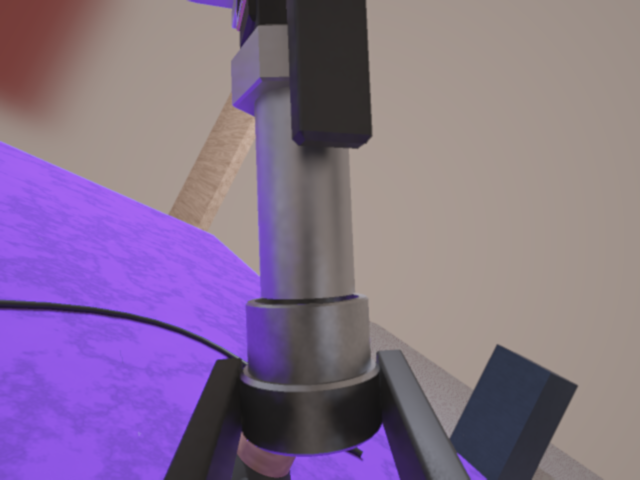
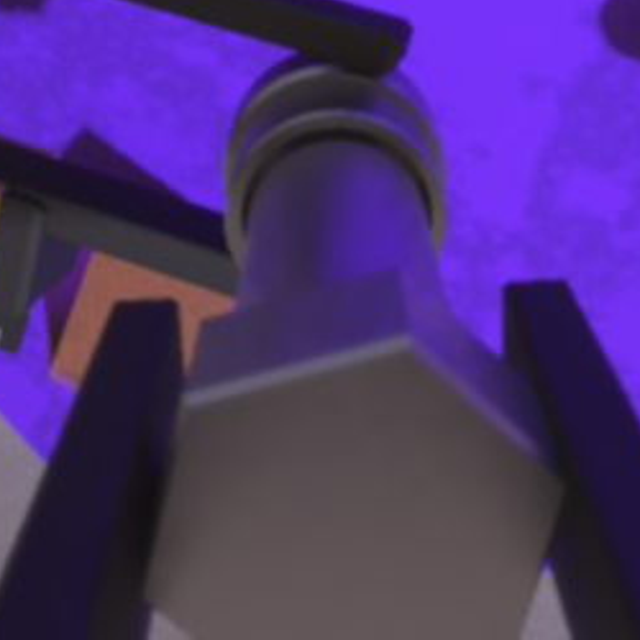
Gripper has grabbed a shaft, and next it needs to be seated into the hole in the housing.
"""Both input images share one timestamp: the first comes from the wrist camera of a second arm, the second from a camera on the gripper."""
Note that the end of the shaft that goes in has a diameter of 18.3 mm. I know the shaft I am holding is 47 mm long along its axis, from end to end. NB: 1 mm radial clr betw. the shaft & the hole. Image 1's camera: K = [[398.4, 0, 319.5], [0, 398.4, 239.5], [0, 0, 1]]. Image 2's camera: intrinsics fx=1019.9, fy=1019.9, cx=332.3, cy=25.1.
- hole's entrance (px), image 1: (307, 298)
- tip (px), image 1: (308, 293)
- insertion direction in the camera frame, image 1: [0.04, 1.00, -0.05]
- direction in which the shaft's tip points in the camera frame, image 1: [0.04, 1.00, -0.05]
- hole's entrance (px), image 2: (336, 219)
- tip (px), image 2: (337, 224)
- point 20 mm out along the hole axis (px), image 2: (341, 310)
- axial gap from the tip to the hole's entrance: 0.8 mm
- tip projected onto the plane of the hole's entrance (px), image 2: (337, 221)
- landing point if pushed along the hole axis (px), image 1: (308, 297)
